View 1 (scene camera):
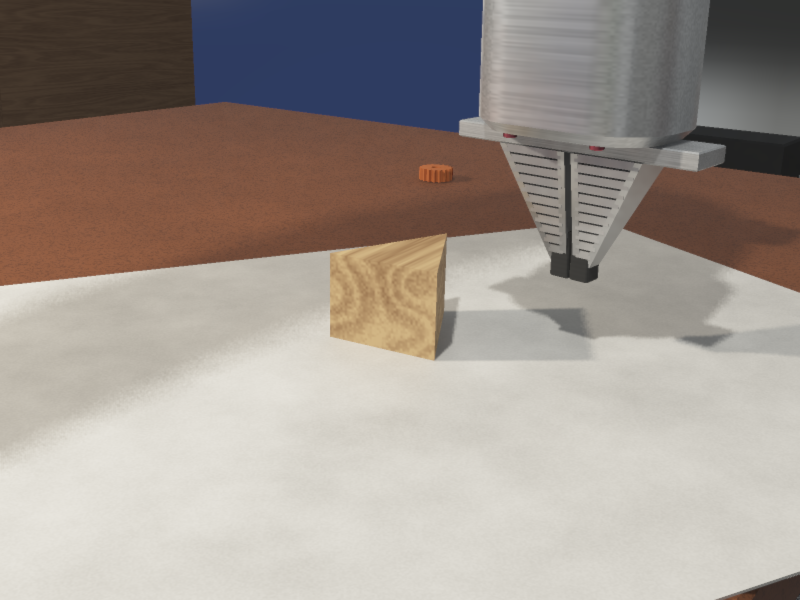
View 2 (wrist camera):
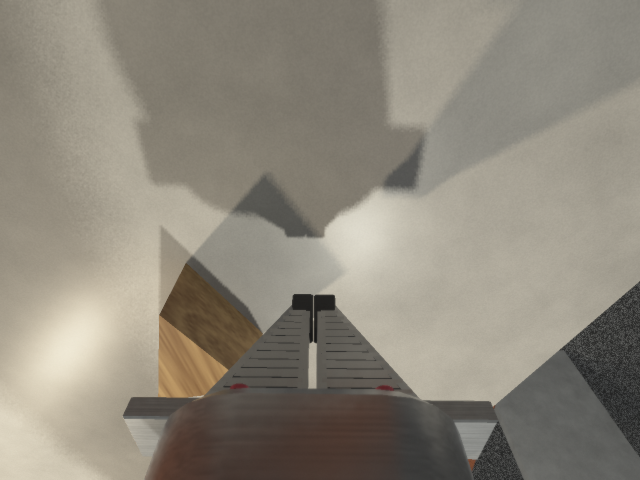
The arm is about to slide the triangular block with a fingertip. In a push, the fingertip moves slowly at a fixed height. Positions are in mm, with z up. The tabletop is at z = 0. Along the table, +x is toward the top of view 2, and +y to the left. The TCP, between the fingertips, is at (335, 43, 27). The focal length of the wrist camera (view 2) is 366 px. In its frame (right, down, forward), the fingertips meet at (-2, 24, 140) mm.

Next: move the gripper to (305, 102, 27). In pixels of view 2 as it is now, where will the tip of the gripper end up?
(175, 353)

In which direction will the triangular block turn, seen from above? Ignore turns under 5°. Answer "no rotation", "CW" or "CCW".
CCW

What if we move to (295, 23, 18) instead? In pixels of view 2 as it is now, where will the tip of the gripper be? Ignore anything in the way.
(356, 352)

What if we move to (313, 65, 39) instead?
(256, 367)
